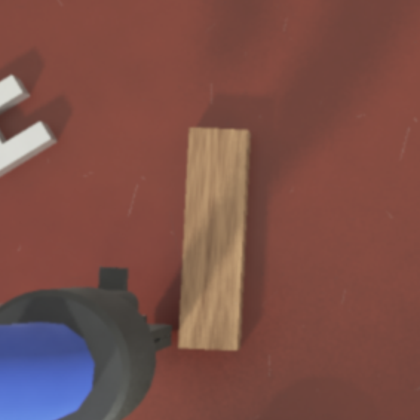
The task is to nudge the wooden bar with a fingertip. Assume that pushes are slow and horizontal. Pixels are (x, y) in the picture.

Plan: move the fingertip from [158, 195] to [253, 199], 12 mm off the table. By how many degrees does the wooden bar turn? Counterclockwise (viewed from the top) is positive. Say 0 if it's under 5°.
-37

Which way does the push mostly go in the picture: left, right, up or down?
right
